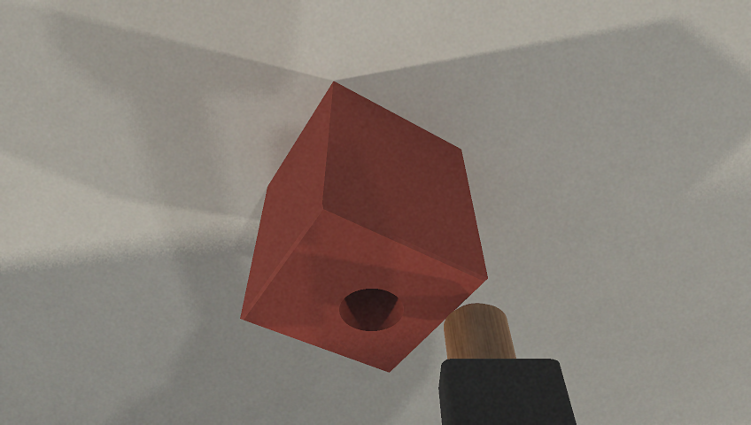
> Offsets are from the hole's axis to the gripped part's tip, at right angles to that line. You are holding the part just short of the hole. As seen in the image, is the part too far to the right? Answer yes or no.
Yes
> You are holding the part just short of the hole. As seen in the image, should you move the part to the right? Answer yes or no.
No
